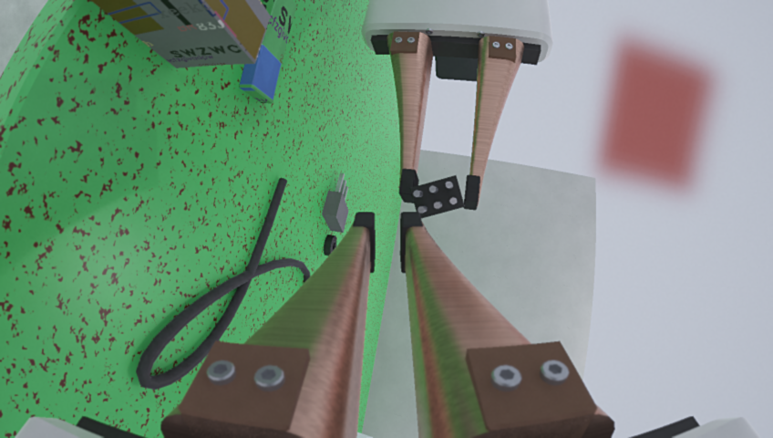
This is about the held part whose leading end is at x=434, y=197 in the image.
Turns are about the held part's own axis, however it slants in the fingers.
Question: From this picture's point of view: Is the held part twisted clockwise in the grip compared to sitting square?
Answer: no

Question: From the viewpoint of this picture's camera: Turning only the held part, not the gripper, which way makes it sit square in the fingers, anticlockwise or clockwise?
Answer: clockwise

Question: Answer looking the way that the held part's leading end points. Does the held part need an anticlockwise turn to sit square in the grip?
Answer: yes

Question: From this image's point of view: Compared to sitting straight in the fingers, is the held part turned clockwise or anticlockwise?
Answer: anticlockwise
